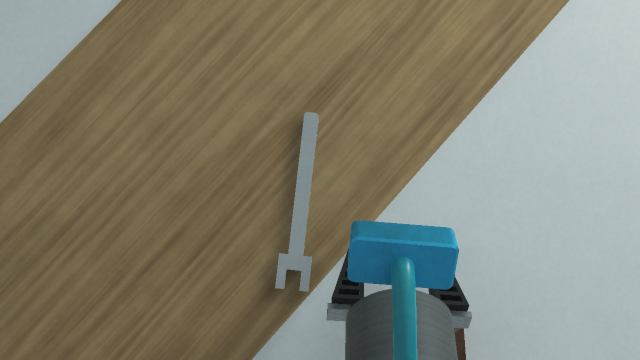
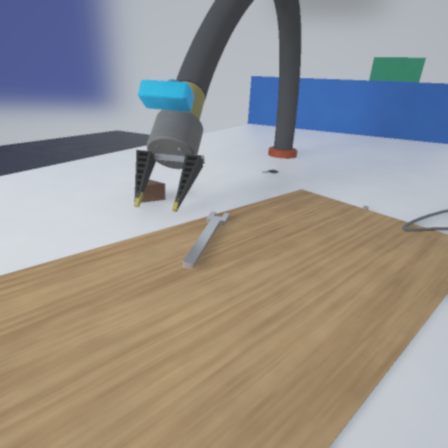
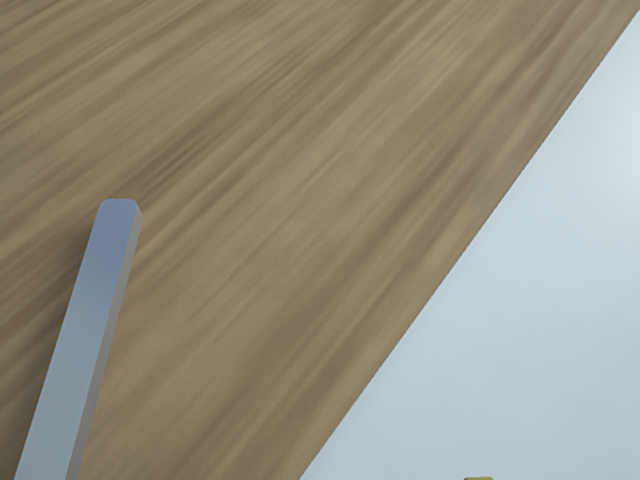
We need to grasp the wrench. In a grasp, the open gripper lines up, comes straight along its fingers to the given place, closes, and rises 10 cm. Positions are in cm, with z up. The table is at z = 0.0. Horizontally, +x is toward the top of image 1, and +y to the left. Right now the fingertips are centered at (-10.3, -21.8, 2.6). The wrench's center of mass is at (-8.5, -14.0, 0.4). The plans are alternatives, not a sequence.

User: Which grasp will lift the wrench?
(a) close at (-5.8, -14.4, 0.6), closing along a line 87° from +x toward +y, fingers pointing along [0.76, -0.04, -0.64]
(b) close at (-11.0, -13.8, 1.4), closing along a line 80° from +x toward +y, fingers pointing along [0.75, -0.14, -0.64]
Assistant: (a)
